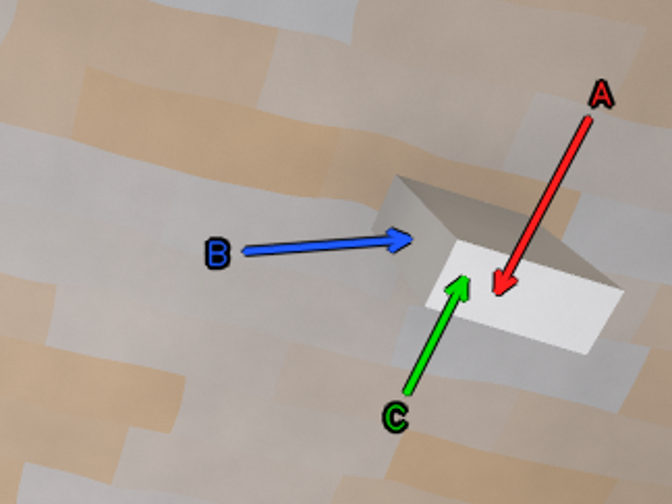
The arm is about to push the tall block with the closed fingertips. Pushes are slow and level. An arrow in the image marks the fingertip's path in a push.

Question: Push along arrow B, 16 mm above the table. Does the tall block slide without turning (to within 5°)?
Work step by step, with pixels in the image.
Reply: The push goes from (246, 251) to (407, 239).
In the image, it goes mostly right.
The center of mass is at (482, 256). Projected to the push's height, it's at (462, 236).
The push's line passes through the center of mass.
Pushing right, through the center of mass, slides it with almost no turn.
Answer: Yes
